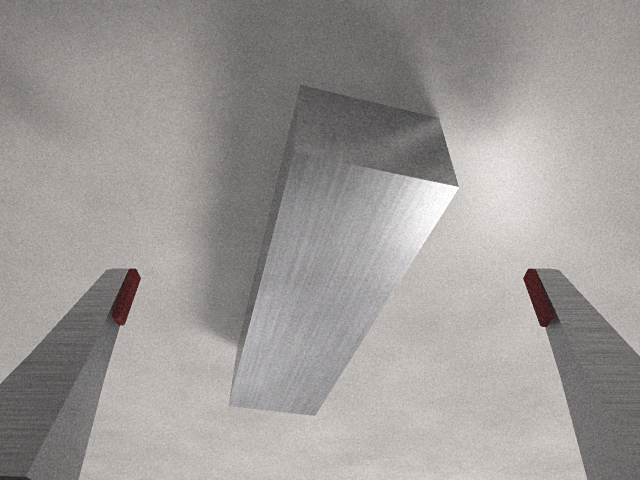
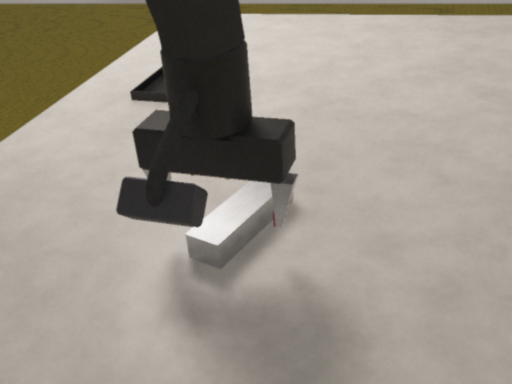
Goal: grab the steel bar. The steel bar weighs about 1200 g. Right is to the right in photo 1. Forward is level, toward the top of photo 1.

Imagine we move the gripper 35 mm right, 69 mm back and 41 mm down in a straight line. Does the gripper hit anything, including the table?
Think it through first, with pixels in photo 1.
Path of the gripper's tip: [330, 272] to [407, 298]
Height above the table: 32 mm to -9 mm
After 56 mm, a finger hits the steel bar at [246, 328].
Answer: Yes
